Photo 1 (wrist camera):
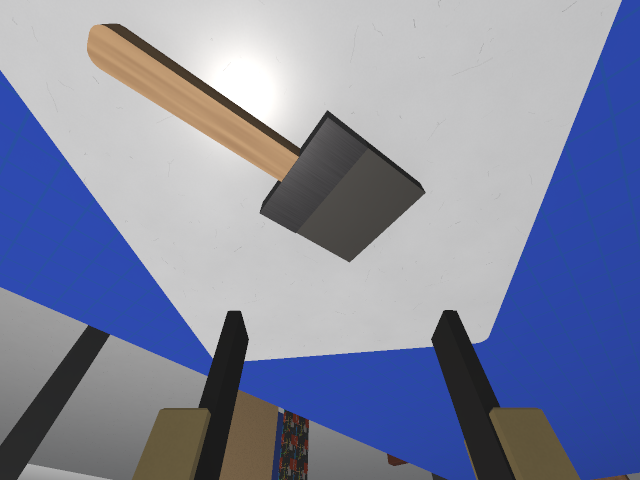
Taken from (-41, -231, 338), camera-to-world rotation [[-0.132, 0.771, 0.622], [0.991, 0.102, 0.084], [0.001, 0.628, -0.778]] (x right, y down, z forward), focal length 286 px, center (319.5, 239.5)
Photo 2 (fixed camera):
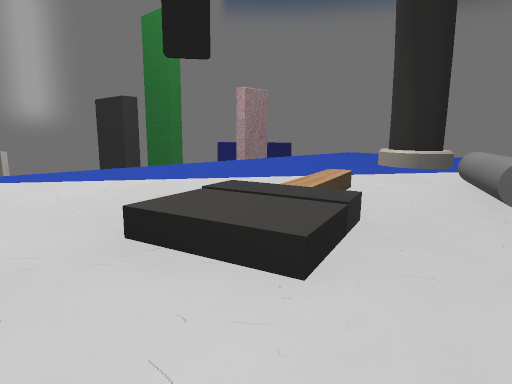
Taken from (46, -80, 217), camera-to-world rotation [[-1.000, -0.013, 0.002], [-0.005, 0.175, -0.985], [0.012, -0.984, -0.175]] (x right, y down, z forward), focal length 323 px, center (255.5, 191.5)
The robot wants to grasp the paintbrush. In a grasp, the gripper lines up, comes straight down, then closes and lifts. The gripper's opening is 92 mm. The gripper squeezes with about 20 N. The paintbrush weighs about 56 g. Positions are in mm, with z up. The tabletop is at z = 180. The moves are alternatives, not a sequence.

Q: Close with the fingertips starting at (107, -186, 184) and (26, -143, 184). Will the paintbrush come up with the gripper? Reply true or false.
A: false

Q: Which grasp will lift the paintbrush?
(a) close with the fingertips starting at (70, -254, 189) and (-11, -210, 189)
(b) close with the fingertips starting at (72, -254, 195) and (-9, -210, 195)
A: (a)

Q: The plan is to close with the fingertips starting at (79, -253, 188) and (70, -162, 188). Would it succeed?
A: No

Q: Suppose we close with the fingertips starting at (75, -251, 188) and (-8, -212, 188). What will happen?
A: It's held firmly, and lifts cleanly.

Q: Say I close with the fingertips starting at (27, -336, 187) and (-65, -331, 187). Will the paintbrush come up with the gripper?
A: No

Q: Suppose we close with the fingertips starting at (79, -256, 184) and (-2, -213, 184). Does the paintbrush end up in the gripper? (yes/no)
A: yes

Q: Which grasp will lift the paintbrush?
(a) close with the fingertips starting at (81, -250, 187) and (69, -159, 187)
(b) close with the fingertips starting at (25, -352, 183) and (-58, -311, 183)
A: (b)

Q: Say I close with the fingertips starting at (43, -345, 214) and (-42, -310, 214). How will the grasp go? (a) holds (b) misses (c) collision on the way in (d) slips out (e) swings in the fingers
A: b

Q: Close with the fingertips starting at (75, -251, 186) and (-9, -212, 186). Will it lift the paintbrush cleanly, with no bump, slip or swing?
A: Yes

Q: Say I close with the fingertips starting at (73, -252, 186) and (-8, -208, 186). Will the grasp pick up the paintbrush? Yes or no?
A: Yes
